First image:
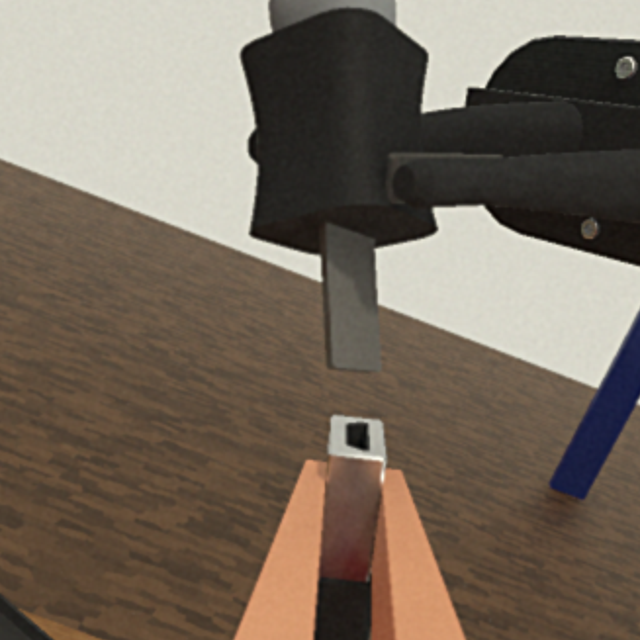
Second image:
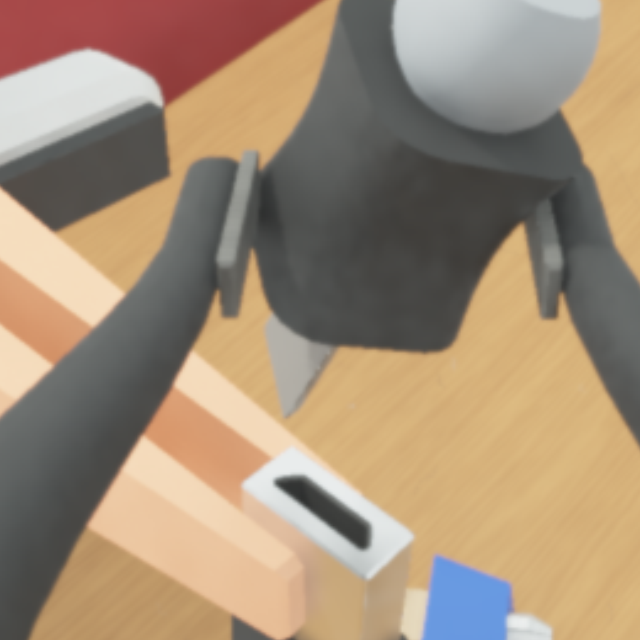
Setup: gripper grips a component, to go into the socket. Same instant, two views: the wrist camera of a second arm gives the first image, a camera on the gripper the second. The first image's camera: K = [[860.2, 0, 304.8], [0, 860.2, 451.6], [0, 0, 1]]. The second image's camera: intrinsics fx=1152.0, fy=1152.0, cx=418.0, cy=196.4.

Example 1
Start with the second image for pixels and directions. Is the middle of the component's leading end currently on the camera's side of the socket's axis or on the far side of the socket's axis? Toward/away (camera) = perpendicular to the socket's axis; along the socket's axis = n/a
Far side
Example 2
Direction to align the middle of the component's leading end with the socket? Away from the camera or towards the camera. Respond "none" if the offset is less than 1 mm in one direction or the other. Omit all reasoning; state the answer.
Towards
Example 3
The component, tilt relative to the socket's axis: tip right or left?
Left
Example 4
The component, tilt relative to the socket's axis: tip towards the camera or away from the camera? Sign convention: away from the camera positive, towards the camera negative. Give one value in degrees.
+6
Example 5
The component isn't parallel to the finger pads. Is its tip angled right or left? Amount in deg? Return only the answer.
25° left
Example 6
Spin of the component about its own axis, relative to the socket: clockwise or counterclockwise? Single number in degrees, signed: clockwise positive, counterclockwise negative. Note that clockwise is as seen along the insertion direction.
+32
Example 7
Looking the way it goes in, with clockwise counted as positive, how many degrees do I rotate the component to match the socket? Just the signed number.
-32
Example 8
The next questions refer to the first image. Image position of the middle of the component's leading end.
(352, 370)
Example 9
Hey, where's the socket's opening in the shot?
(357, 435)
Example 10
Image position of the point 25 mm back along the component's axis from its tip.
(344, 219)
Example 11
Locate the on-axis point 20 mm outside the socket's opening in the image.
(371, 328)
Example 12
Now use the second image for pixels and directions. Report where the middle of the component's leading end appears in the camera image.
(281, 373)
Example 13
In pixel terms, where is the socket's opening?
(326, 507)
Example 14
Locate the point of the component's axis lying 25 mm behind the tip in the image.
(358, 248)
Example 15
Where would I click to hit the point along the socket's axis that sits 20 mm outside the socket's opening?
(333, 399)
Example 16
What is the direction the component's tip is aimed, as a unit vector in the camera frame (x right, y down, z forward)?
[-0.44, 0.69, 0.57]
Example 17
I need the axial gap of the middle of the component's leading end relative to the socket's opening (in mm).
14.8
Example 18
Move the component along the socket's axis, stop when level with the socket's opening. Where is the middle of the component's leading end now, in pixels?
(279, 451)
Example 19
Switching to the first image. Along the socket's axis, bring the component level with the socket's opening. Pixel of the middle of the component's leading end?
(341, 454)
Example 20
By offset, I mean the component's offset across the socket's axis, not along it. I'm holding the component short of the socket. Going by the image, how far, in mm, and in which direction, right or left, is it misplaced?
2.3 mm, left
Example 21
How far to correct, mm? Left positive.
-2.3 mm
